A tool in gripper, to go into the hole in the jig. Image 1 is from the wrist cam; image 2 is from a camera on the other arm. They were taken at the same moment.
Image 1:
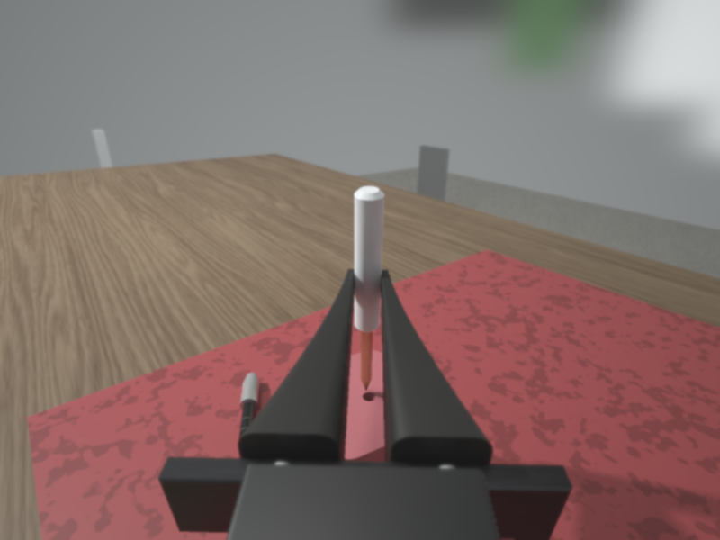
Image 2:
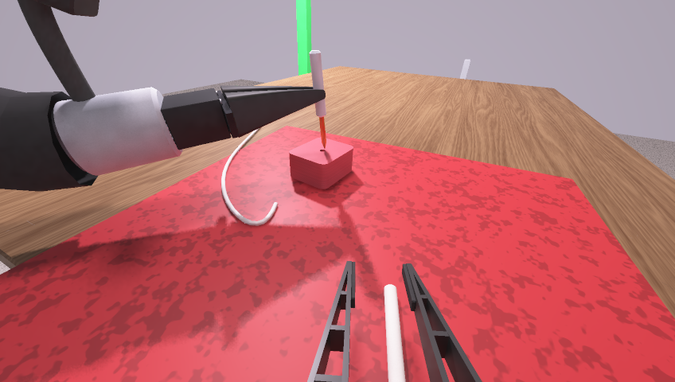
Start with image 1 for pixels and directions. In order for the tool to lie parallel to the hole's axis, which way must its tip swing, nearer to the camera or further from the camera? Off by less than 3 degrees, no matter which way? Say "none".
nearer

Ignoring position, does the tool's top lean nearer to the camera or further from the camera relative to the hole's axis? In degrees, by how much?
nearer, 6.6 degrees

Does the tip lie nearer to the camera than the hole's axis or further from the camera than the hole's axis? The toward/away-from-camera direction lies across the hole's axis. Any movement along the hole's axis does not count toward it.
further
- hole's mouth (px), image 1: [369, 396]
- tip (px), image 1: [365, 390]
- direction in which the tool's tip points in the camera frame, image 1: [-0.01, 0.86, 0.51]
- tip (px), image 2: [324, 148]
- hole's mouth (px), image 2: [322, 150]
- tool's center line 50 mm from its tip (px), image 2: [320, 106]
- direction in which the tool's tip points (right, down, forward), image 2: [0.07, 0.83, 0.56]
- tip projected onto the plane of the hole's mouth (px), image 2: [324, 149]
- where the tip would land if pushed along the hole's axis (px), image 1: [365, 391]
